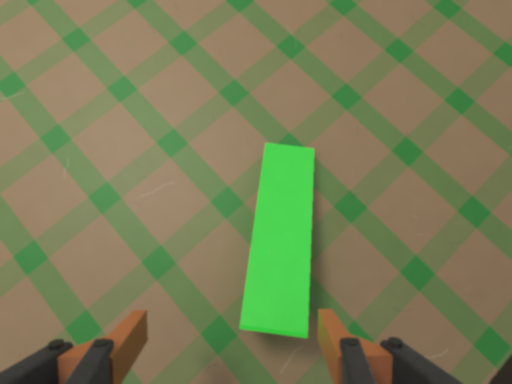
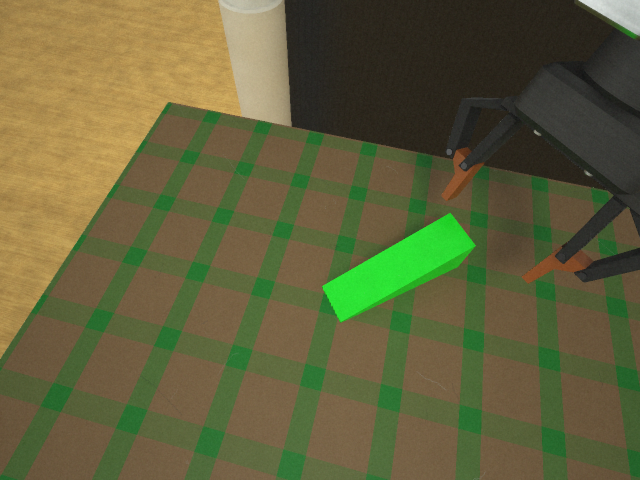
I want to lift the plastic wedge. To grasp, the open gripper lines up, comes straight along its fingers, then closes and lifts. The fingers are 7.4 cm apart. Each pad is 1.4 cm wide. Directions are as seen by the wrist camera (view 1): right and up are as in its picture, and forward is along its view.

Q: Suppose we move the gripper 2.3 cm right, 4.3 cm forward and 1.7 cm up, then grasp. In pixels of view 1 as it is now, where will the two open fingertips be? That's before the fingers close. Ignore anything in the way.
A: (212, 265) and (343, 264)

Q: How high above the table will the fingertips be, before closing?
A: 2.9 cm

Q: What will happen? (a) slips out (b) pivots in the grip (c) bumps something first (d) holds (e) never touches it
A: d

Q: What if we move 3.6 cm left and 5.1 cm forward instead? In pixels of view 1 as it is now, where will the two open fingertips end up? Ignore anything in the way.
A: (114, 290) and (240, 289)

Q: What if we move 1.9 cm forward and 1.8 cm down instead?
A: (160, 347) and (310, 346)

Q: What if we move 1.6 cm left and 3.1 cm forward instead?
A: (136, 301) and (276, 301)

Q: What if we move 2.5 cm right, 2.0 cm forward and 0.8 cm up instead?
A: (211, 293) and (360, 293)

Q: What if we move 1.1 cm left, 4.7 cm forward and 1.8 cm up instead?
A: (155, 261) and (283, 261)

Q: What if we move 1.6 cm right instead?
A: (183, 325) and (354, 324)

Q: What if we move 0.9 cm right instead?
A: (166, 325) and (337, 324)

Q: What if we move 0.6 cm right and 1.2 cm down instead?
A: (160, 352) and (331, 351)
